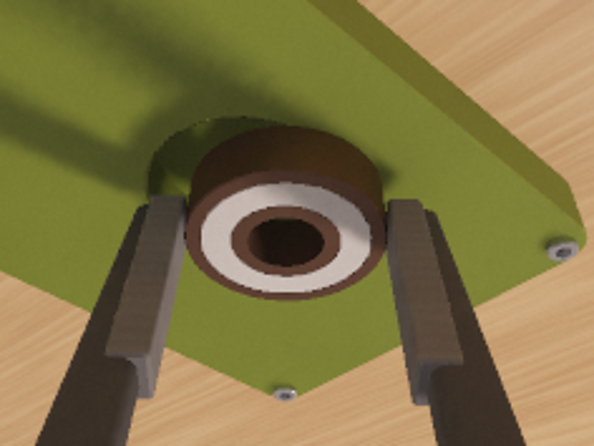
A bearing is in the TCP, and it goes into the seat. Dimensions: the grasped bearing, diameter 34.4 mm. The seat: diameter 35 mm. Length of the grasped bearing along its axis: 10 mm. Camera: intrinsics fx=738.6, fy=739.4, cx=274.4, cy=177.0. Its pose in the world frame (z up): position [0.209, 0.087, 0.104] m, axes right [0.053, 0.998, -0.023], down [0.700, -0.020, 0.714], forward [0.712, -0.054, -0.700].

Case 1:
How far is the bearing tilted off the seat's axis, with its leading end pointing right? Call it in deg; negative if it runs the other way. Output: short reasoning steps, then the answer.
Leading end at (286, 197)
10 mm back along its center line: (285, 240)
If it were straight, that would be at (285, 240)
The difference has a component of 0.1 px right
At about 5.89 px/mm, that's 0.1 / 5.89 = 0.0 mm
Its rear end leans asin(0.0 / 10) = 0° that way
So: 0
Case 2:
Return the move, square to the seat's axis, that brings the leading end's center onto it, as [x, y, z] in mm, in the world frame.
[-0.3, -7.5, 0.0]
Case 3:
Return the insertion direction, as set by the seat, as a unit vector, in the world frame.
[0.00, 0.00, -1.00]
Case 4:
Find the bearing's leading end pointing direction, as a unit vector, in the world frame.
[0.00, 0.00, -1.00]
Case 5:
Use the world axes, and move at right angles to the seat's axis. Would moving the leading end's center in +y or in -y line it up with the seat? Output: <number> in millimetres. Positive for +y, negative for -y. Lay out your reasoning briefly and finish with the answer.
Move right ≈ -7.5 mm, along [0.09, 1.00, 0.00]
Move away from the camera ≈ 0.4 mm, along [1.00, -0.09, 0.00]
y: -7.5 × 1.0 + 0.4 × -0.09 = -7.5 mm
So: -7.5
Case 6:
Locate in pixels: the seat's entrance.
(244, 192)
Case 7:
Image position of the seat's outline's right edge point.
(341, 196)
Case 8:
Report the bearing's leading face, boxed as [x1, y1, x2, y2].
[190, 126, 382, 257]
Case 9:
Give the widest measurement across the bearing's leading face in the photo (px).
192 px
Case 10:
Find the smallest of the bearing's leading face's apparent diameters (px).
131 px
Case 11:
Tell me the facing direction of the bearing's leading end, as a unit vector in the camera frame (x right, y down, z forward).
[0.02, -0.71, 0.70]
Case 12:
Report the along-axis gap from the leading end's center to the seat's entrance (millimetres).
1.1 mm
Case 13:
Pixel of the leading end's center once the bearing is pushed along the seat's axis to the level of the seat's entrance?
(286, 193)
